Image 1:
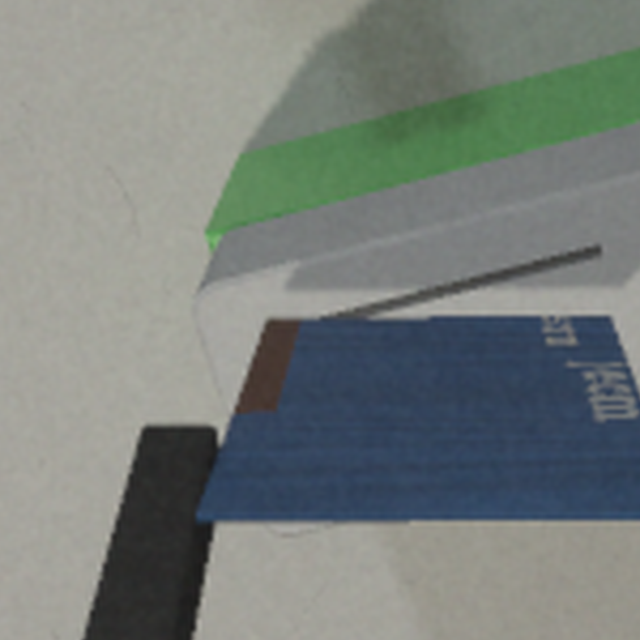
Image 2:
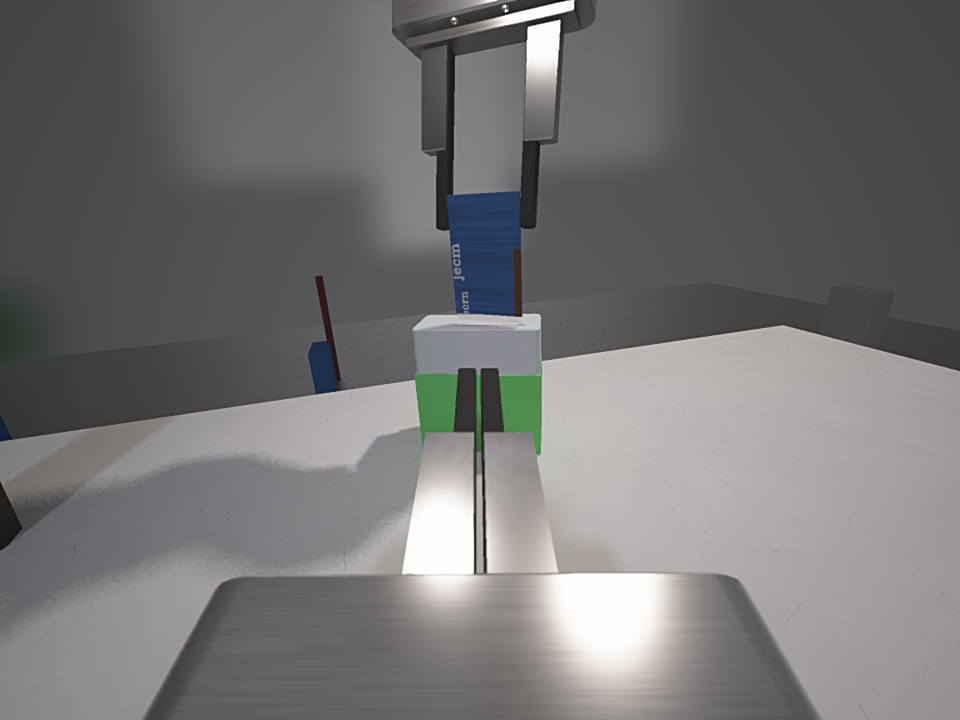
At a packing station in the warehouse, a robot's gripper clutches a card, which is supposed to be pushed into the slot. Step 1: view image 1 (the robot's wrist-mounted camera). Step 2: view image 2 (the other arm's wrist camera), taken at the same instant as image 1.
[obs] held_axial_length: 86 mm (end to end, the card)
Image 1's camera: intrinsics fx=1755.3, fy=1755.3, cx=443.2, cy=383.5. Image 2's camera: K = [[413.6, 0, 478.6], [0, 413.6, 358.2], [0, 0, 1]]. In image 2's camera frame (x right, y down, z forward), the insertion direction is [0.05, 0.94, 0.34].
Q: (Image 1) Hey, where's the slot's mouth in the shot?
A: (434, 293)
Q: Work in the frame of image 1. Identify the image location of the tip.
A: (438, 319)
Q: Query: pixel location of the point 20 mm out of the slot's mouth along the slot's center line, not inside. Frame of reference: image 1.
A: (436, 331)
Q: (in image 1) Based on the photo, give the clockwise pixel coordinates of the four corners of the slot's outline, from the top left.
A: (270, 329), (598, 244), (601, 256), (273, 341)
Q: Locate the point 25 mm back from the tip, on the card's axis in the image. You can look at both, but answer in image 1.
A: (439, 363)
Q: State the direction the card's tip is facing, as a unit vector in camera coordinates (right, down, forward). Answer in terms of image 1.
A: [-0.01, -0.29, 0.96]
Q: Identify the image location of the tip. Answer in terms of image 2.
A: (488, 314)
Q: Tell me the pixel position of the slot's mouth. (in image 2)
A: (488, 325)
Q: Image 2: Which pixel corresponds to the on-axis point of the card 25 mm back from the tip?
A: (486, 282)
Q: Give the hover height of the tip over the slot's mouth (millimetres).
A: 8
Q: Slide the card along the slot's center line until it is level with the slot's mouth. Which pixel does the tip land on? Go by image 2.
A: (488, 324)
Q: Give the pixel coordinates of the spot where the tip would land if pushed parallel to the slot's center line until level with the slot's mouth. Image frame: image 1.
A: (438, 305)
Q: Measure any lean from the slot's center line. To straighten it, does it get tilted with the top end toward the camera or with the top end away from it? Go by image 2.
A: Top away
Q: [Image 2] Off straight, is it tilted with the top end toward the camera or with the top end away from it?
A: Top toward
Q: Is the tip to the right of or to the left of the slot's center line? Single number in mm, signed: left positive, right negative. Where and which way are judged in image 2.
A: 0
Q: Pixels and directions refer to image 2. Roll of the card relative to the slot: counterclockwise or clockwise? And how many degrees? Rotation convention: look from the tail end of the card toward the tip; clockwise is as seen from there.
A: 14.7° clockwise
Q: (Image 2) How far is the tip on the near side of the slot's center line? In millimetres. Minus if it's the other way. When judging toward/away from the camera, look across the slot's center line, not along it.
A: -2
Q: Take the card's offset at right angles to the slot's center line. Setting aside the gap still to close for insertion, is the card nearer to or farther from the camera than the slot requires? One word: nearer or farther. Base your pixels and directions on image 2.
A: farther
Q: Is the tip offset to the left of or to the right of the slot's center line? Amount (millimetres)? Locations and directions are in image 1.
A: 0 mm
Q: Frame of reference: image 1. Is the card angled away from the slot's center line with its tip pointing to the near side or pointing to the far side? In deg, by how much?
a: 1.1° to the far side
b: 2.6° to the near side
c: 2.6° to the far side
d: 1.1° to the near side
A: c
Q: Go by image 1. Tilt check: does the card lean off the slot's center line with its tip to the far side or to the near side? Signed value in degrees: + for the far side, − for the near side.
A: 2.6
